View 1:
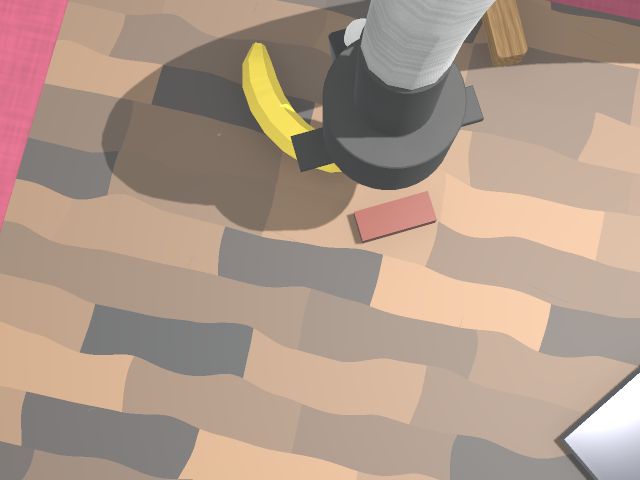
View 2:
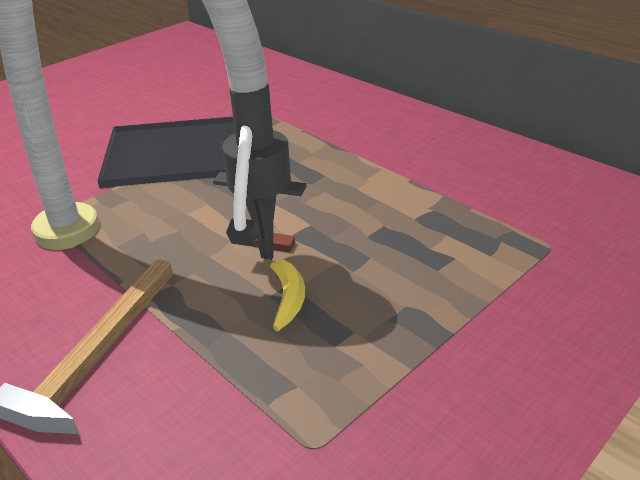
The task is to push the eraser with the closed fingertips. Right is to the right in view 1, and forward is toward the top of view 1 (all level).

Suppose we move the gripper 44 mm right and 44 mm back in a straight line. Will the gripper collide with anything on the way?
Yes
